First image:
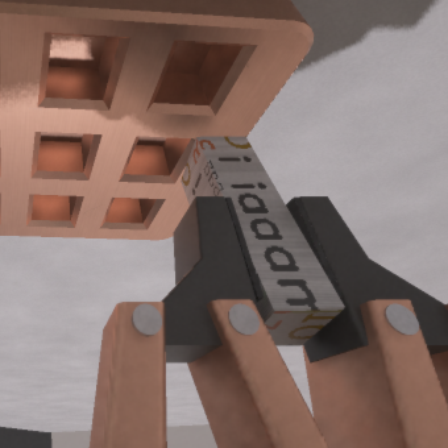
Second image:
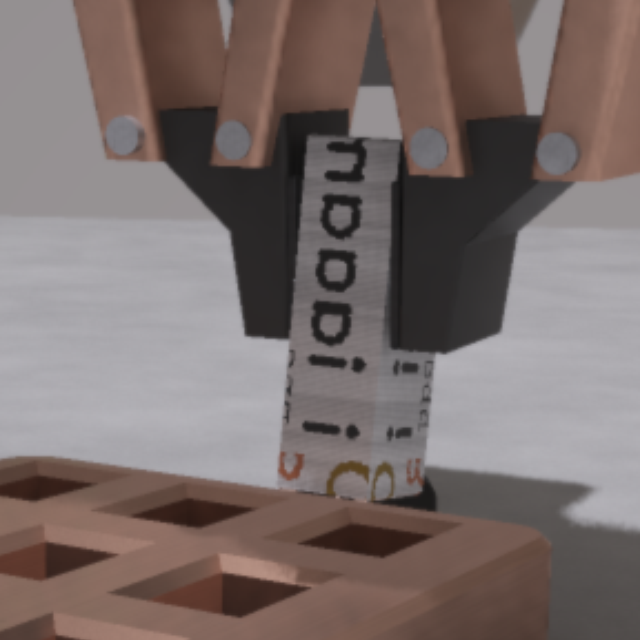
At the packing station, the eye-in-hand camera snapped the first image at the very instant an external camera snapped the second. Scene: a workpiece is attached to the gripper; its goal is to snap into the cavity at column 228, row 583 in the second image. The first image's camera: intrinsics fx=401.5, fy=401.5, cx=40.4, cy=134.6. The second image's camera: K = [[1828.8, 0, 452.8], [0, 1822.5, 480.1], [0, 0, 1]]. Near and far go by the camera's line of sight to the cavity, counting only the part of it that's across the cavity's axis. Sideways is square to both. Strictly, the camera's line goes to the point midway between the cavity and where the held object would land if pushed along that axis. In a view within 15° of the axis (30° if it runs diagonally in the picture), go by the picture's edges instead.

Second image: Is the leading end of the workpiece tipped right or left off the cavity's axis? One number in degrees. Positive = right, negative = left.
-4
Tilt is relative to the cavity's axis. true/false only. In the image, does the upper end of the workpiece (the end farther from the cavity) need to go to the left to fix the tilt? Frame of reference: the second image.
true
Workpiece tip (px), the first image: x=210, y=158
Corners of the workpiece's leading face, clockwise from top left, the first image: x=195, y=135, x=245, y=135, x=224, y=179, x=180, y=179
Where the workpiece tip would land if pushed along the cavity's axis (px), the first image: x=201, y=130
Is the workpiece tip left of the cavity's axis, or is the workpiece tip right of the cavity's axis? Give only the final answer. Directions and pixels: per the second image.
Right
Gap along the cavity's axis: 0.94 cm
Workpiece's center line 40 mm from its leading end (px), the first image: x=284, y=318
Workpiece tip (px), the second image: x=350, y=492
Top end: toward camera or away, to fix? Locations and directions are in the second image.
toward
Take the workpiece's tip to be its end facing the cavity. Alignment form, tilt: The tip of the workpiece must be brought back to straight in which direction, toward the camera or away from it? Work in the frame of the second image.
The tip must be brought back 6° away from the camera.
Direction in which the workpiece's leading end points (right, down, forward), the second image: [-0.10, 0.99, 0.10]
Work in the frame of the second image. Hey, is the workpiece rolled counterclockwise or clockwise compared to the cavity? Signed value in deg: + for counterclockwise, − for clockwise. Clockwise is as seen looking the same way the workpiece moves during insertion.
+4
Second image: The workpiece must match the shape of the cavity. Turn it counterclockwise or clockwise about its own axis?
Clockwise
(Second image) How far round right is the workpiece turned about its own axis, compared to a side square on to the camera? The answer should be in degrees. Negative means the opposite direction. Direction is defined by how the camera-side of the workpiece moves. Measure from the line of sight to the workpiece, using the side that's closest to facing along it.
-25
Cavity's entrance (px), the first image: x=157, y=161
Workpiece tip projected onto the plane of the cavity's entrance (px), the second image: x=349, y=566
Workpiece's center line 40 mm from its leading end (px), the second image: x=381, y=161
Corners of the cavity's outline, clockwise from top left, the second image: x=128, y=591, x=222, y=557, x=324, y=575, x=236, y=611
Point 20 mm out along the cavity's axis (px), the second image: x=229, y=416
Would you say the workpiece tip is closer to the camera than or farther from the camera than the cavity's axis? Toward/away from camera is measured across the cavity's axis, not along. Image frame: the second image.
Farther
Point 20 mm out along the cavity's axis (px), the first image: x=171, y=223
